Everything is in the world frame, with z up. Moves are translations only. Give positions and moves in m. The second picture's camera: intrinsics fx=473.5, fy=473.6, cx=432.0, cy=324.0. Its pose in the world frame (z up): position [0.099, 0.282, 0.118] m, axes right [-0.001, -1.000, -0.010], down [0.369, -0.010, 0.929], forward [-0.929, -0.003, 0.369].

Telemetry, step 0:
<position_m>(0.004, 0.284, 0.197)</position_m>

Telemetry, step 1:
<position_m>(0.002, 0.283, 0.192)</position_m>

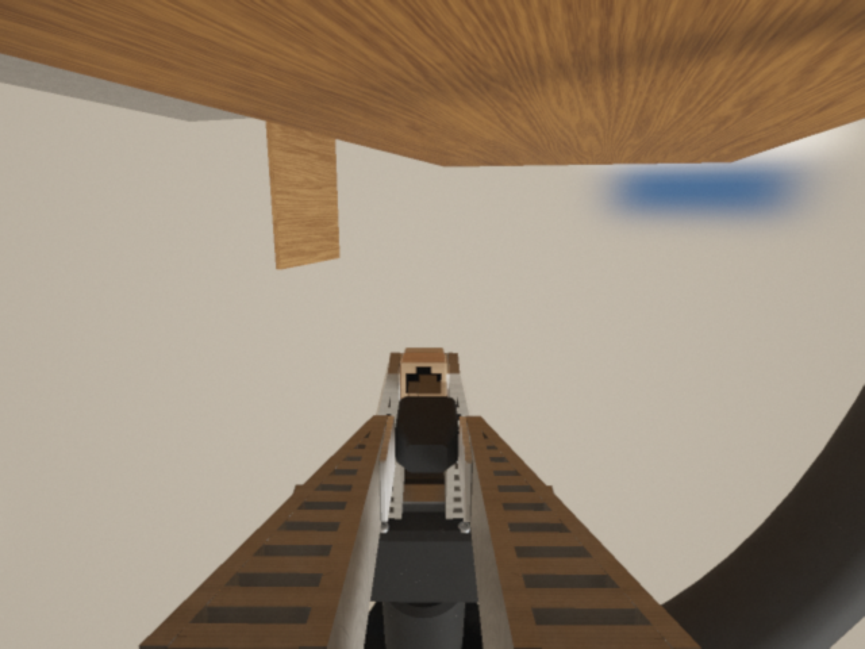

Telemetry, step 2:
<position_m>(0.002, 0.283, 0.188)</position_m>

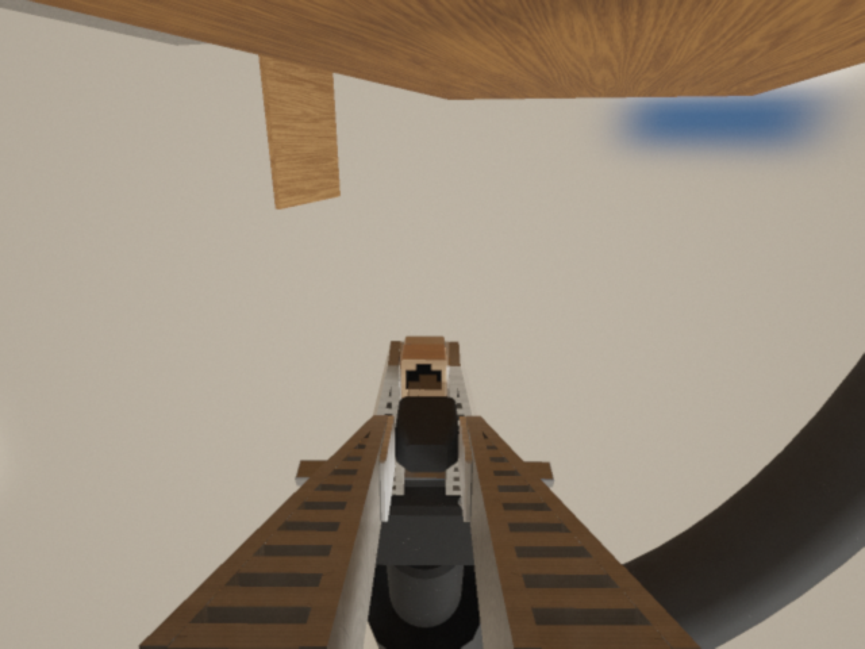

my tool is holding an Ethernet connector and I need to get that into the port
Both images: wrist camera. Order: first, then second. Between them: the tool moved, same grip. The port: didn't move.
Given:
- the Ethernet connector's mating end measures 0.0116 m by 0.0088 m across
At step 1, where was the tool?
(0.002, 0.283, 0.192)
